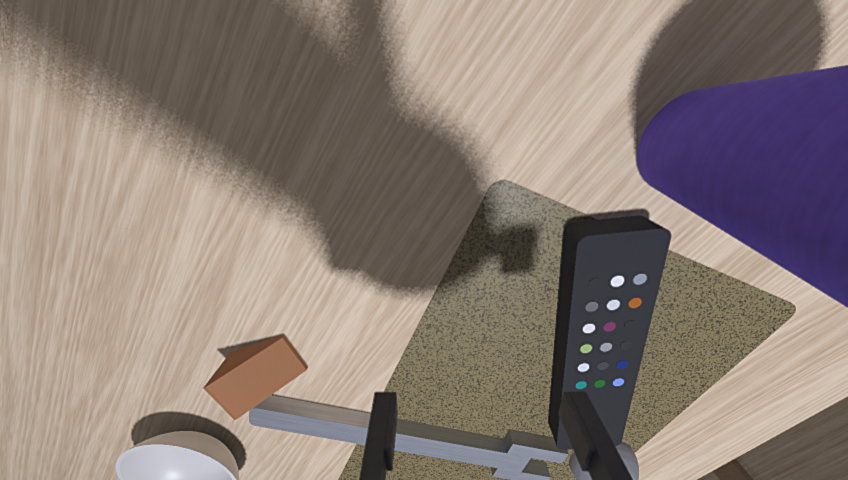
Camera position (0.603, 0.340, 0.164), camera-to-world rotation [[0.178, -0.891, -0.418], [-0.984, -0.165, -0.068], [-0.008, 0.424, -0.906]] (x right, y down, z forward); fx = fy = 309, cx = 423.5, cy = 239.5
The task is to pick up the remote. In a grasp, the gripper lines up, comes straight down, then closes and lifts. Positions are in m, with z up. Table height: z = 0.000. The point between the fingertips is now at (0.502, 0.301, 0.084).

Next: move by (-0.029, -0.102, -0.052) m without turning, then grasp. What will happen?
The fingers miss it, and close on air.

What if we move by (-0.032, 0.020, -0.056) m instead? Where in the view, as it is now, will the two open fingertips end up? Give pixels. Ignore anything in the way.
(363, 349) and (469, 349)

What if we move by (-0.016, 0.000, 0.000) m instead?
(392, 429) and (546, 429)
